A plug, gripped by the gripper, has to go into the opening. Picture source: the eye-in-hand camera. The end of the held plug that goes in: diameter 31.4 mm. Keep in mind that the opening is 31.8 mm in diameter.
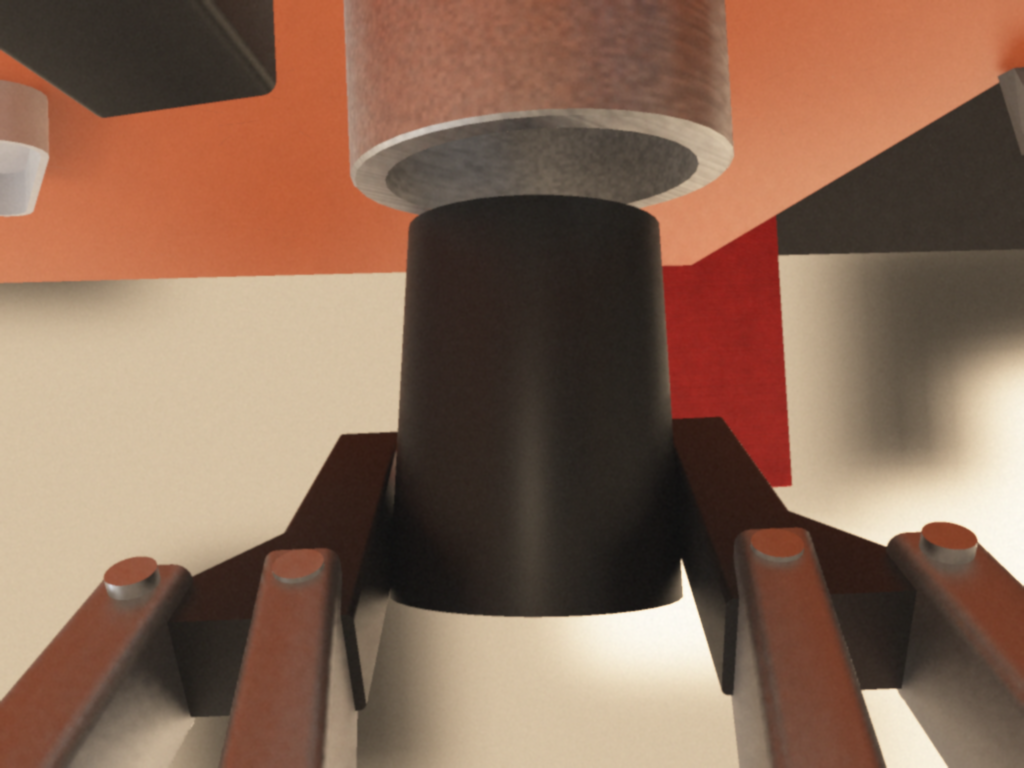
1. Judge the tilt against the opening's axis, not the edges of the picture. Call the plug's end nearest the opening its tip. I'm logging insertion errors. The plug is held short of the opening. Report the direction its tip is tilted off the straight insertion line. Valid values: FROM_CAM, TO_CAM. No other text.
FROM_CAM

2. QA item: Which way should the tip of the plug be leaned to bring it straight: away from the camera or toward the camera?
The tip should be leaned 2° toward the camera.

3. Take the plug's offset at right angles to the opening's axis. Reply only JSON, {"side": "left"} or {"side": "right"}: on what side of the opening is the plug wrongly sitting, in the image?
{"side": "left"}

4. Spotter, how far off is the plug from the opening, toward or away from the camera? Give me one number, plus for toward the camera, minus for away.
-14 mm

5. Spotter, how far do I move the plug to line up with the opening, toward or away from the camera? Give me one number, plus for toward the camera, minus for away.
+14 mm

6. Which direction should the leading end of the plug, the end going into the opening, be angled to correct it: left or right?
left

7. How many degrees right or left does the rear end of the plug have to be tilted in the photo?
2° right.
